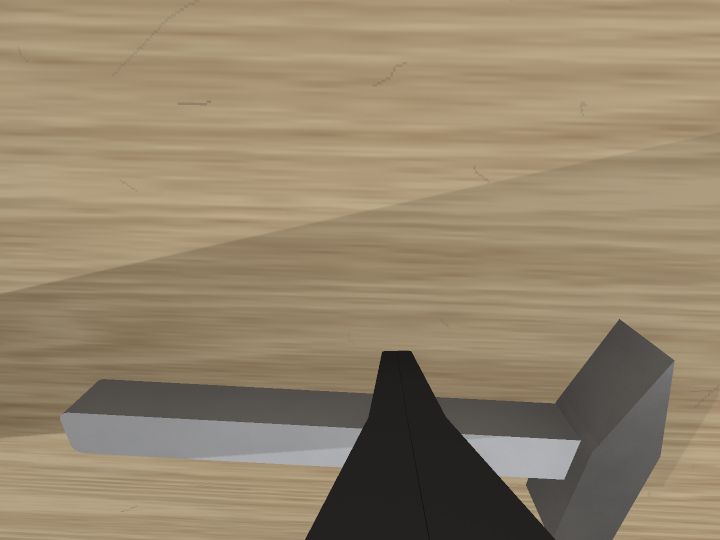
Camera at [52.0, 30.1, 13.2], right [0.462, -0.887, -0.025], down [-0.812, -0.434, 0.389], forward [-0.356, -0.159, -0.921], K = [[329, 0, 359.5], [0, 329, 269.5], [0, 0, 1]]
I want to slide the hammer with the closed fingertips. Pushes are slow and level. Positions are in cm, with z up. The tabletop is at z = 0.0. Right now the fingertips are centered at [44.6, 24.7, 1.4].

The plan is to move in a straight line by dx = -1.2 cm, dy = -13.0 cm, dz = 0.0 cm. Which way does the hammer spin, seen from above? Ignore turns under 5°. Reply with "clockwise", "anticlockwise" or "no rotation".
no rotation
